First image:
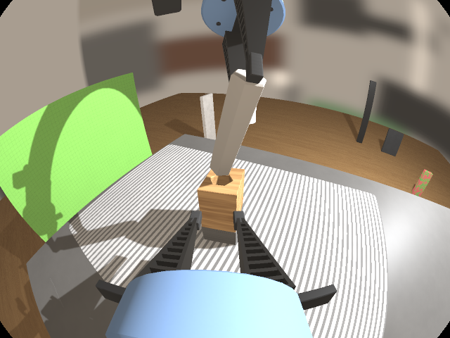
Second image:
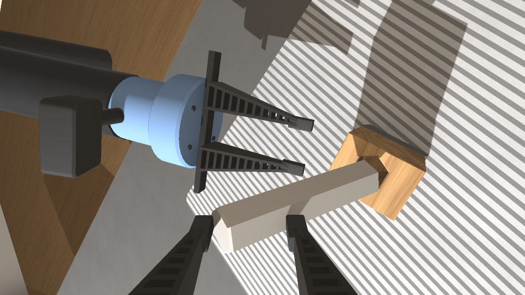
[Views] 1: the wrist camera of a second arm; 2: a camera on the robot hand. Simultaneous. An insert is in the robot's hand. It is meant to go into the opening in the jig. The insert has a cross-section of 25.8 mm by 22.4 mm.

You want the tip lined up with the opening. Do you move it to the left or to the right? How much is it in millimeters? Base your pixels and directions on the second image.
0.2 mm left

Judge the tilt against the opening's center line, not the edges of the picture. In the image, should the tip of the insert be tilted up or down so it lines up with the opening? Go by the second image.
down
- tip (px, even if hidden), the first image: (220, 167)
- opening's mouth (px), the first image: (221, 179)
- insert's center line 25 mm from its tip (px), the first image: (225, 153)
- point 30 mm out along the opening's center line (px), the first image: (220, 155)
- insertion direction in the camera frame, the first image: [0.01, 0.89, 0.46]
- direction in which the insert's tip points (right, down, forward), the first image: [-0.19, 0.55, 0.81]
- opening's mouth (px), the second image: (368, 172)
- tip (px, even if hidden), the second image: (365, 177)
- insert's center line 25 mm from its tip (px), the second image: (339, 186)
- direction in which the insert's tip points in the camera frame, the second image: [0.85, -0.19, 0.50]
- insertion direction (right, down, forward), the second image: [0.47, -0.13, 0.87]
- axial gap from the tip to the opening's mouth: 15.3 mm
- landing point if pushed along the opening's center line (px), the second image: (369, 172)
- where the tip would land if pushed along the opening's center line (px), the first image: (221, 179)
